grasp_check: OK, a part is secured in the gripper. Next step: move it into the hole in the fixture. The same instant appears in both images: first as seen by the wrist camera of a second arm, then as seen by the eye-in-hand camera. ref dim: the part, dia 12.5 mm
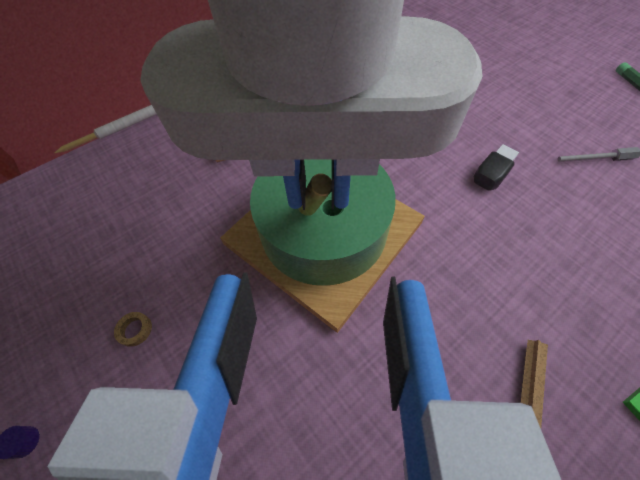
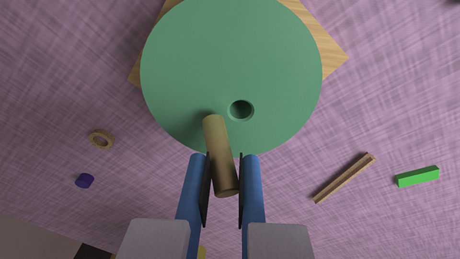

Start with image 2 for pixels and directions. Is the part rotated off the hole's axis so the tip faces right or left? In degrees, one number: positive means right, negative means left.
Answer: -16
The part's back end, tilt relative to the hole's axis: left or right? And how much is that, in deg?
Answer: Right, 16 degrees
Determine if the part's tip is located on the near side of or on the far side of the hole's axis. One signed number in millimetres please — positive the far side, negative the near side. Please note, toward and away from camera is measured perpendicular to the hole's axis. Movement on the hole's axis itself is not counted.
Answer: +4
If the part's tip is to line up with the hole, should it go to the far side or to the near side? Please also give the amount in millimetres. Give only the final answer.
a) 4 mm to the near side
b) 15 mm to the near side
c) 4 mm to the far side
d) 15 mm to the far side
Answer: a
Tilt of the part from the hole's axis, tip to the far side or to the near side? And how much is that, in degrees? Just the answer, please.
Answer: Near side, 19 degrees
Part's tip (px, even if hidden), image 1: (307, 206)
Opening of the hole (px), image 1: (332, 206)
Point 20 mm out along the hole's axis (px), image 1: (332, 187)
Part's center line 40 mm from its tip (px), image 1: (320, 186)
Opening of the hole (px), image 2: (240, 111)
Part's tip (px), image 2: (212, 120)
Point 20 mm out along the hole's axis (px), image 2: (240, 132)
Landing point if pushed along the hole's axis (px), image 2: (213, 115)
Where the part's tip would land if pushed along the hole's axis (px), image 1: (307, 210)
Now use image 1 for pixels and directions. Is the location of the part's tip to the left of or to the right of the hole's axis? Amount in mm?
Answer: Left, 16 mm
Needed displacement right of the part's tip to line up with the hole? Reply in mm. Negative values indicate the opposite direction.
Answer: +16
